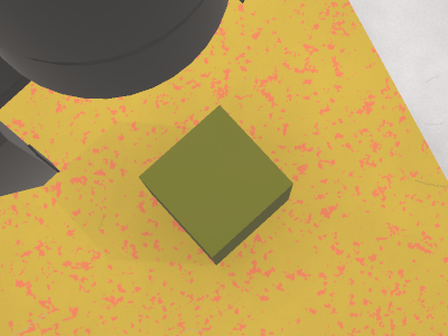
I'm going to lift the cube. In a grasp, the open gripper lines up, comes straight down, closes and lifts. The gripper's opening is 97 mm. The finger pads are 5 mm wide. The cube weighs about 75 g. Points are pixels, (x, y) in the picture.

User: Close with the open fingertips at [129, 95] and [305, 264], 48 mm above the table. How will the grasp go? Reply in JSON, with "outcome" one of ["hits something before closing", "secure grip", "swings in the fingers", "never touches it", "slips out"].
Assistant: {"outcome": "never touches it"}
